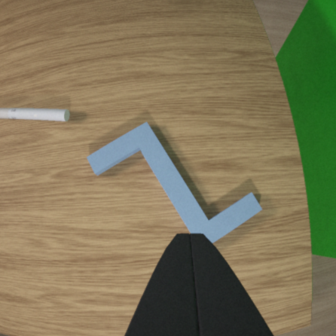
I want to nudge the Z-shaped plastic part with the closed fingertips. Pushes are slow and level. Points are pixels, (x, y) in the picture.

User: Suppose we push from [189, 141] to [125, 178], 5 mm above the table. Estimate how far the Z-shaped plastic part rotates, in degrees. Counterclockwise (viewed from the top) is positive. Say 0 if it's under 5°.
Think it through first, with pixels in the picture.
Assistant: In the picture, it goes mostly left.
The center of mass is at [172, 183].
The push's line passes above the center of mass.
Pushing left, above the center of mass, turns it counterclockwise.
Answer: 35
